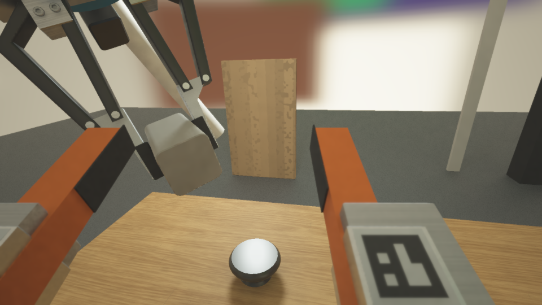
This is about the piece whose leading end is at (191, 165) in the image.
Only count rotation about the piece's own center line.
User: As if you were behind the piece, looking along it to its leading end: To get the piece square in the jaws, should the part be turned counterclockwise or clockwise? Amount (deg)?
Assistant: 2° clockwise

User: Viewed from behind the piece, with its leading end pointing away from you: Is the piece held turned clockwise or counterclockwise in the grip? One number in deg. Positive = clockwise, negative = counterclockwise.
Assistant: -2

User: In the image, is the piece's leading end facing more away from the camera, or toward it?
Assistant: Toward

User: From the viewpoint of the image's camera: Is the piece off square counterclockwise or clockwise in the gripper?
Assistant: Clockwise
